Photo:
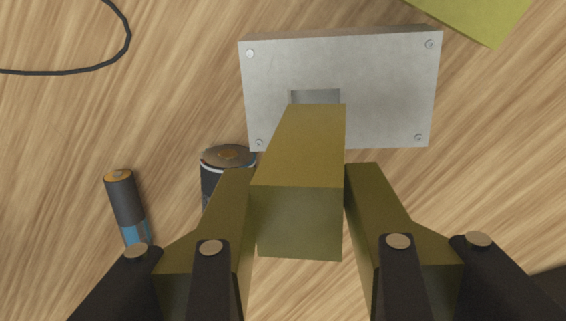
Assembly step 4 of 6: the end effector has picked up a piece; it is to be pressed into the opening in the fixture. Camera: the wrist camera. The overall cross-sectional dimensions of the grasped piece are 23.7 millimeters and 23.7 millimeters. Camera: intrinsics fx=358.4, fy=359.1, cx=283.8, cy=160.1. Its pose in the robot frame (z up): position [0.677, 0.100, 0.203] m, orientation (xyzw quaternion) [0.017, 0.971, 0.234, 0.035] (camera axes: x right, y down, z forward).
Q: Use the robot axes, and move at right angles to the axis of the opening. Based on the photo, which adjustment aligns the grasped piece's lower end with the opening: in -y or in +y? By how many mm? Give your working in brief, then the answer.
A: Move right ≈ -0.2 mm, along [-1.00, -0.04, 0.00]
Move away from the camera ≈ 4.5 mm, along [-0.04, 1.00, 0.00]
y: -0.2 × -0.04 + 4.5 × 1.0 = 4.5 mm
=> +y, 4.5 mm
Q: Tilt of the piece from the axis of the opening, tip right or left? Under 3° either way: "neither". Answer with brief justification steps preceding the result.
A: Tip at [317, 130]
50 mm back along its center line: [303, 194]
If it were straight, that would be at [320, 194]
The difference has a component of 17.1 px left
At about 3.34 px/mm, that's 17.1 / 3.34 = 5.1 mm
Its back end leans asin(5.1 / 50) = 6° that way, so its tip points right
=> Right
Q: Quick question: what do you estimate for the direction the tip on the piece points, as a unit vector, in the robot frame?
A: [-0.10, 0.00, -0.99]
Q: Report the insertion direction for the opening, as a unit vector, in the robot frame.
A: [0.00, 0.00, -1.00]
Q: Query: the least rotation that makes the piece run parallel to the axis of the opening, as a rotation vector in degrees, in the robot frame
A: [0, -6, 0]
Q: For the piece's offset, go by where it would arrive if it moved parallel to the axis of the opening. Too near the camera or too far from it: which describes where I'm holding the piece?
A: Too near the camera.
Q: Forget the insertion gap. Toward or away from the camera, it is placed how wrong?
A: Too much toward the camera
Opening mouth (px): [315, 113]
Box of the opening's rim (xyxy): [290, 89, 340, 136]
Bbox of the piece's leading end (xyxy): [288, 103, 346, 156]
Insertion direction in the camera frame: [0.06, -0.46, 0.89]
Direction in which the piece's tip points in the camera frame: [0.16, -0.46, 0.88]
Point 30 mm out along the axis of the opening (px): [317, 137]
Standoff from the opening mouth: 33.6 mm
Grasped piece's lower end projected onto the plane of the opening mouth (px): [315, 105]
